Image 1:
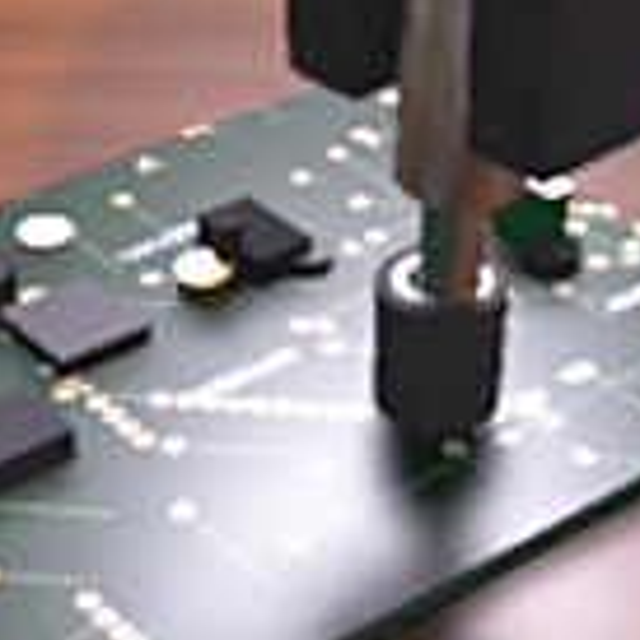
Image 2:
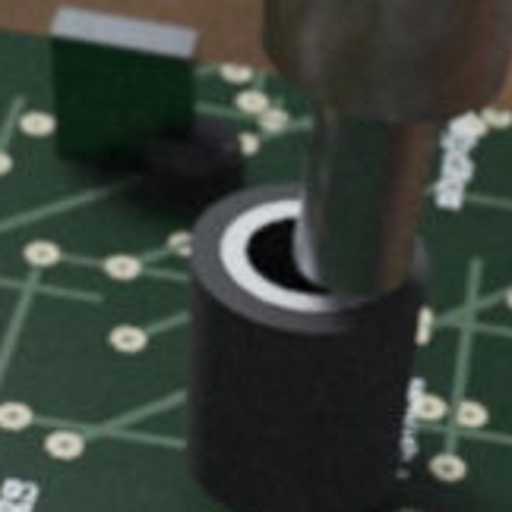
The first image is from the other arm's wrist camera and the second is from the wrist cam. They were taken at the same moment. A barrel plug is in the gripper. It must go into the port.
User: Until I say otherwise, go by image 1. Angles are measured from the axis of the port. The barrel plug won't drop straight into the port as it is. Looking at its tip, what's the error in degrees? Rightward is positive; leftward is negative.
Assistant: -2°
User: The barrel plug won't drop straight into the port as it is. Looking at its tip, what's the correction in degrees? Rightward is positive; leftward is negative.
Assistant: +2°
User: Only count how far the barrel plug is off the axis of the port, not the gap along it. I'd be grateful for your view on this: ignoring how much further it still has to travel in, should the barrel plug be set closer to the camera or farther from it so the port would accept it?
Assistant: farther
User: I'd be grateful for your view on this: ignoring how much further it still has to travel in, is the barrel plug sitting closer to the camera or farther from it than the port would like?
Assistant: closer
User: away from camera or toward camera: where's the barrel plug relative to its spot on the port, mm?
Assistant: toward camera, 2.3 mm
